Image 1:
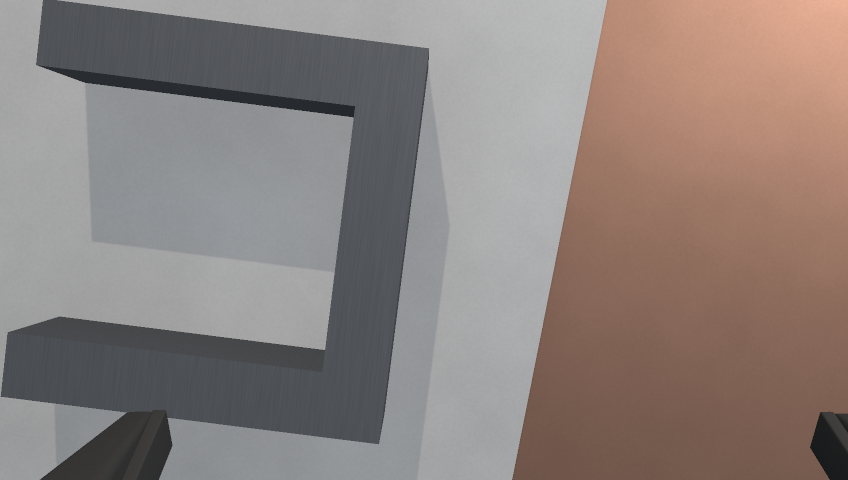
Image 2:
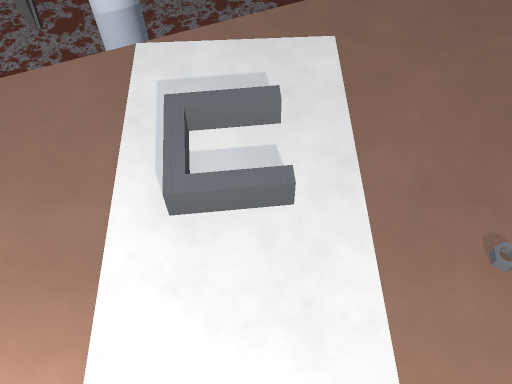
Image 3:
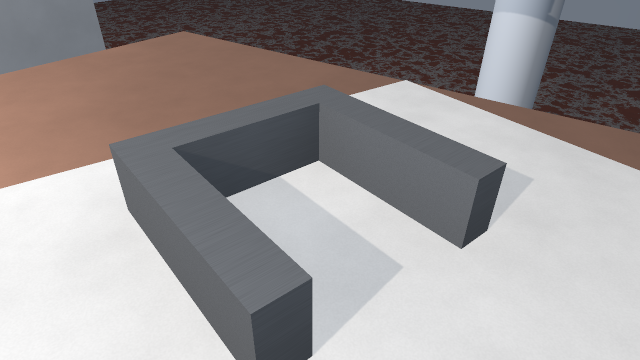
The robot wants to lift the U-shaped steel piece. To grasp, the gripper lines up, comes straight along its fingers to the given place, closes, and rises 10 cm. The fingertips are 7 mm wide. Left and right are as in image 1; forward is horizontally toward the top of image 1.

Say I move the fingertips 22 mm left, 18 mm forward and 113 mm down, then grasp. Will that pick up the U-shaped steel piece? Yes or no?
No

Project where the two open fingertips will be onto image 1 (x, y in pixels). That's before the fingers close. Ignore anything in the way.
(218, 251) and (543, 252)

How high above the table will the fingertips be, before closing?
34 mm
